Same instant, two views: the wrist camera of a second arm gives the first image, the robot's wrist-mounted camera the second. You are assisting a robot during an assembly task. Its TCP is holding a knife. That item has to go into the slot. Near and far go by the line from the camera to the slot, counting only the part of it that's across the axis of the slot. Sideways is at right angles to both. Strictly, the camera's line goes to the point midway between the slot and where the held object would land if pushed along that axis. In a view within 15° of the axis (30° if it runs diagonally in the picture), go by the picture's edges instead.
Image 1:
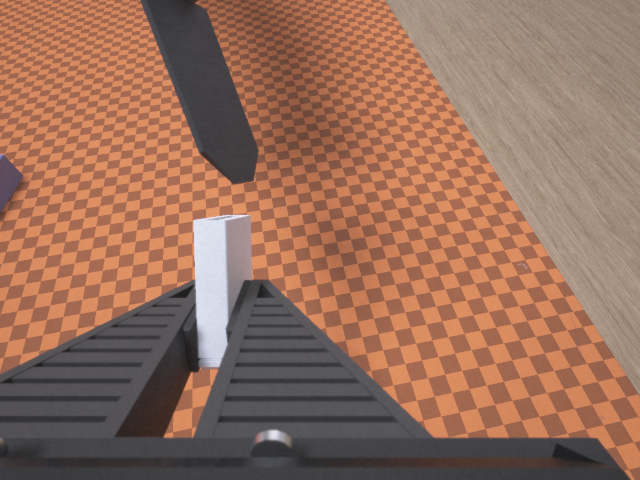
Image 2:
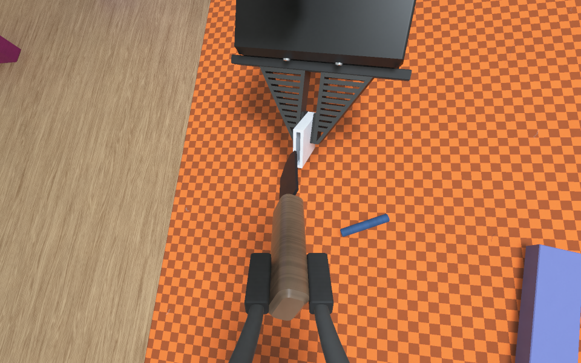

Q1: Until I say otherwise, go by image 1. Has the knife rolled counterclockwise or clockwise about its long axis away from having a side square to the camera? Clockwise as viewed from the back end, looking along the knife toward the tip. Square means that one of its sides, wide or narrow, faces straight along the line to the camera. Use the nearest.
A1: clockwise
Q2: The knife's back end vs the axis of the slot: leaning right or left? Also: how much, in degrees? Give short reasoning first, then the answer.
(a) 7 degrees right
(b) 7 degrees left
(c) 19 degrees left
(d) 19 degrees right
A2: Tip at [243, 182]
30 mm back along its center line: [199, 64]
If it were straight, that would be at [241, 56]
The difference has a component of 42.7 px left
At about 4.31 px/mm, that's 42.7 / 4.31 = 9.9 mm
Its back end leans asin(9.9 / 30) = 19° that way, so its tip points right
So: c
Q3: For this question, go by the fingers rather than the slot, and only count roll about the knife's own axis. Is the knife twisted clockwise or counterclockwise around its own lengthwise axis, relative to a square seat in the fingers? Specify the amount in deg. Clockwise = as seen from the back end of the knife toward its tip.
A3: clockwise, 24 degrees
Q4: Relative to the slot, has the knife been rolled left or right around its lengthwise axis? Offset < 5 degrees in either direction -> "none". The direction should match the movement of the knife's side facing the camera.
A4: left
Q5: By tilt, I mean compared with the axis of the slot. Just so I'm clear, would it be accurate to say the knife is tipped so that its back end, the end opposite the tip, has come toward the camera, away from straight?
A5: No
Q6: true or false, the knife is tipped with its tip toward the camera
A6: true
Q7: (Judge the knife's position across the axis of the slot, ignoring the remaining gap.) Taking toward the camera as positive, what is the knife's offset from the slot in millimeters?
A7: -2.6 mm
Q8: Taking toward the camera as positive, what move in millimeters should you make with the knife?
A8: 2.6 mm
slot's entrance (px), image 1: [226, 217]
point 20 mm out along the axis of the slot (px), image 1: [224, 132]
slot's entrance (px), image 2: [297, 149]
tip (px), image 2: [288, 158]
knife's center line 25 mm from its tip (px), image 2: [288, 181]
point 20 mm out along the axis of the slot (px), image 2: [287, 164]
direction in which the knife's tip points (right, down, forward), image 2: [0.00, -0.58, 0.82]
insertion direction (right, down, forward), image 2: [0.34, -0.53, 0.77]
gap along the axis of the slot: 8.4 mm
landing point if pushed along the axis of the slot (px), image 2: [292, 153]
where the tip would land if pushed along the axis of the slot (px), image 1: [244, 216]
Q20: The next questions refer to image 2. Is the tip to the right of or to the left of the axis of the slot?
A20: left
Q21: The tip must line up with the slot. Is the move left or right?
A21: right
